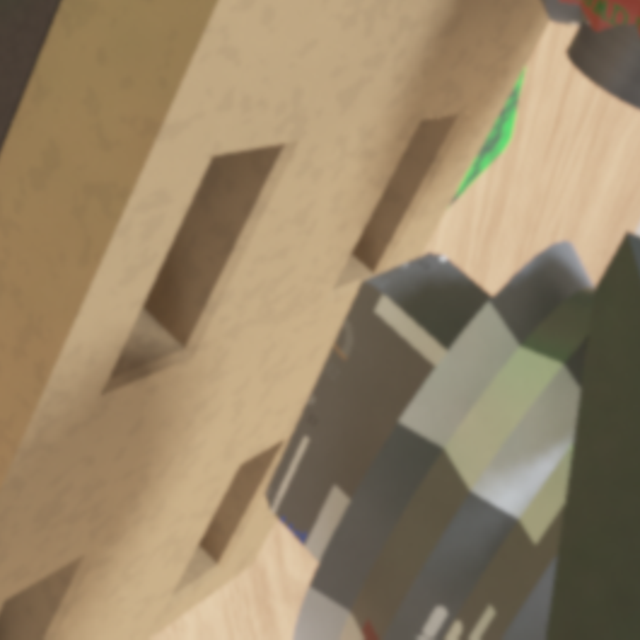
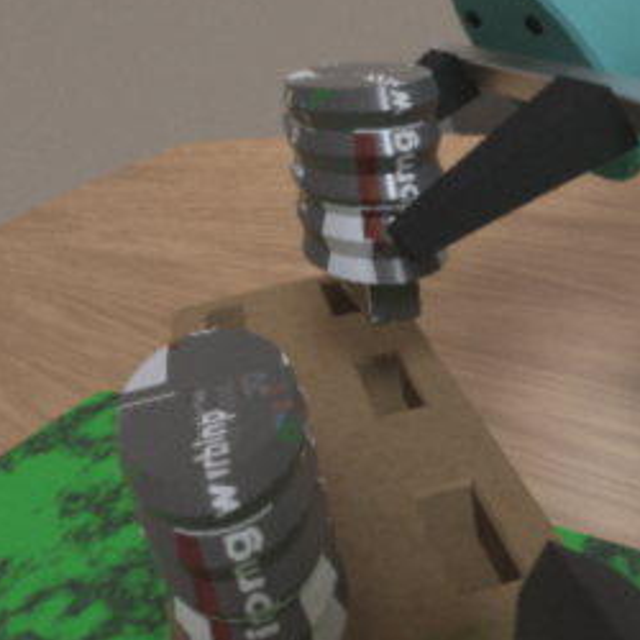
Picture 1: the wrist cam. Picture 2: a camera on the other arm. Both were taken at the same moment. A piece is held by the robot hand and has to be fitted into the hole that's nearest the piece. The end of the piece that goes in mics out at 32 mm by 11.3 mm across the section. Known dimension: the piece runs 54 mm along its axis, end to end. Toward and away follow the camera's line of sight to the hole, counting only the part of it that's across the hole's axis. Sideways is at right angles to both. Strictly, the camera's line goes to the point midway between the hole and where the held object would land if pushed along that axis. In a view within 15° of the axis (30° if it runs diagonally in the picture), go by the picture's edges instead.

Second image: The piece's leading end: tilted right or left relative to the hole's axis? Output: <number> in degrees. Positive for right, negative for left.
-2

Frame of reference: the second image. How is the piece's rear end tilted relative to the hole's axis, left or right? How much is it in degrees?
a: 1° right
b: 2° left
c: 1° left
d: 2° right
d

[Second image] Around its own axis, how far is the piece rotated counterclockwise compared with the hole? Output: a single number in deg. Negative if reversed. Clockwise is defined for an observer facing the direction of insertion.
5

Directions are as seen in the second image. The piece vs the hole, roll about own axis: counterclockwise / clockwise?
Counterclockwise

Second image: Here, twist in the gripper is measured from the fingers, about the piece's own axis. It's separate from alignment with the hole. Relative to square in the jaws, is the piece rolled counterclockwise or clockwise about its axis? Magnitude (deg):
0°

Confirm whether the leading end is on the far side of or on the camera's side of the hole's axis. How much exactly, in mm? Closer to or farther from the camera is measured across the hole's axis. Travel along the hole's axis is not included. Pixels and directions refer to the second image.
3 mm to the camera's side

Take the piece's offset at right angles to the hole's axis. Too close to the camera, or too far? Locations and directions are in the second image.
Too close.

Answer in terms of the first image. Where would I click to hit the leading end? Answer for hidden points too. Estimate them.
[346, 372]

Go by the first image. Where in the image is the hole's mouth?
[201, 265]

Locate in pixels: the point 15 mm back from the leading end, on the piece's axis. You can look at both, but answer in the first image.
[443, 464]

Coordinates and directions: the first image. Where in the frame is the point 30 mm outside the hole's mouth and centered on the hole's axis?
[380, 431]

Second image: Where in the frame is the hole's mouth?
[388, 381]

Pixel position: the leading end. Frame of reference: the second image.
[377, 300]

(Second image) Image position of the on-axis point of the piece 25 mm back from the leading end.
[367, 199]

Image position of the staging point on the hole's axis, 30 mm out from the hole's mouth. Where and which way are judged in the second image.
[370, 270]

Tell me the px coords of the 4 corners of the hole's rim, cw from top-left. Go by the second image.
[354, 361], [396, 352], [425, 404], [378, 415]

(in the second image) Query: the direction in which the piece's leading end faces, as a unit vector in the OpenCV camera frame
[0.04, 0.85, 0.53]

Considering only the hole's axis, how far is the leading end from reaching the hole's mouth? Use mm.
23 mm

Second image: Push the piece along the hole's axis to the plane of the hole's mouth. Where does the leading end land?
[391, 386]

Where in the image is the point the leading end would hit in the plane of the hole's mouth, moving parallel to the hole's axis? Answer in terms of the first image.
[209, 246]

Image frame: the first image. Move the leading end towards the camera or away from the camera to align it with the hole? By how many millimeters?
2 mm away
